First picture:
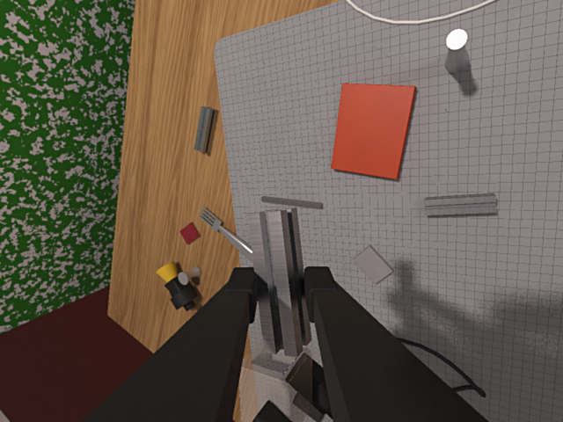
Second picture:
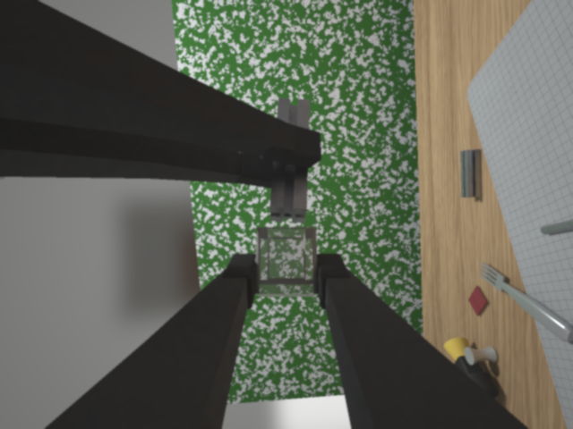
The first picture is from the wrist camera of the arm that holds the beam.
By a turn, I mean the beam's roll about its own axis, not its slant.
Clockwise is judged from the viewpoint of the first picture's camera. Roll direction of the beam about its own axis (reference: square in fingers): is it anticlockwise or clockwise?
clockwise

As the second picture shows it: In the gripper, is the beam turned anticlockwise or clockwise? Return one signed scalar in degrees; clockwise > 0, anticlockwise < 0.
-28

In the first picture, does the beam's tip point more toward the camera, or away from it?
away

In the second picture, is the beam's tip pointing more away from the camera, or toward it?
toward

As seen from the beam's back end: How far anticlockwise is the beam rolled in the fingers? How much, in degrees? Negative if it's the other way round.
-28
